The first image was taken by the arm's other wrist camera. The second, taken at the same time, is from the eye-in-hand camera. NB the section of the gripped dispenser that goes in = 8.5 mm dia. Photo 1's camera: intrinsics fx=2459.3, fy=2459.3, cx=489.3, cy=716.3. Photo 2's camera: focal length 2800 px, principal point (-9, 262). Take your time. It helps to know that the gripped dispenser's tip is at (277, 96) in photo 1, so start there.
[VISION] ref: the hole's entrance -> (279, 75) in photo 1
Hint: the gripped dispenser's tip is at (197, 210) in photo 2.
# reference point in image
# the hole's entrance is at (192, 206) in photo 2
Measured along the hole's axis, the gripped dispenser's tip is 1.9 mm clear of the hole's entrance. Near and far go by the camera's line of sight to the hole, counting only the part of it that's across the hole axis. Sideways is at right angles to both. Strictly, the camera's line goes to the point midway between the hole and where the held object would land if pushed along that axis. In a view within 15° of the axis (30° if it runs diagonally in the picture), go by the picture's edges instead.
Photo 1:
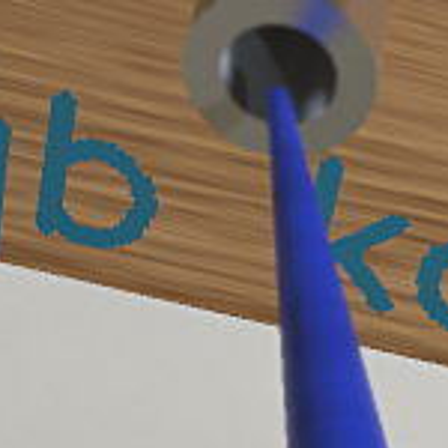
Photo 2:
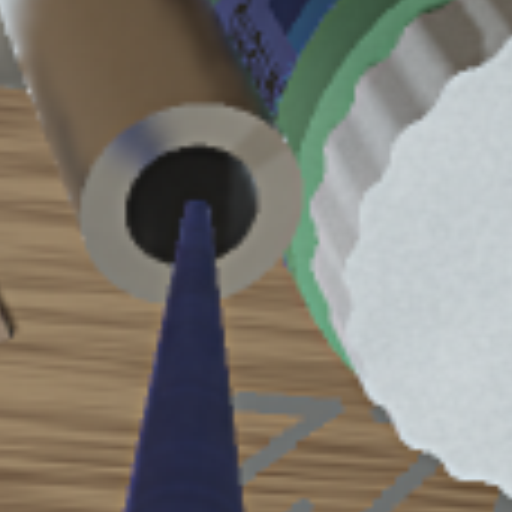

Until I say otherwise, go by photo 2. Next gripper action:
Tilt the gripped dispenser's back end 11° to the right and 6° away from the viewer, pivoting on its tip. Shift the gripped dispenser 0.0006 m away from the viewer. Then slide it straight in.
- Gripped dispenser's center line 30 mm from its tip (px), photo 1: (320, 353)
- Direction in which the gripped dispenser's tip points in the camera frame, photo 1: [-0.16, -0.76, 0.63]
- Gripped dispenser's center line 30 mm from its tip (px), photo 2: (187, 438)
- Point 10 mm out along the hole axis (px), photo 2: (223, 276)
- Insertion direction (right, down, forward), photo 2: [-0.14, -0.47, 0.87]
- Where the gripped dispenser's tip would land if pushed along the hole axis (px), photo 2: (191, 197)
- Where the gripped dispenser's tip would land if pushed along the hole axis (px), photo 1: (280, 82)
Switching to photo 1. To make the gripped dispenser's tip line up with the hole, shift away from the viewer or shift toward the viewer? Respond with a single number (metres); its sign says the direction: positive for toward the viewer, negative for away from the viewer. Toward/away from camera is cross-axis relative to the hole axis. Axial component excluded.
+0.0006
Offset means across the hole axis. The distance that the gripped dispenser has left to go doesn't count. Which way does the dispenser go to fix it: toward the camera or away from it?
Toward the camera, 0.6 mm.
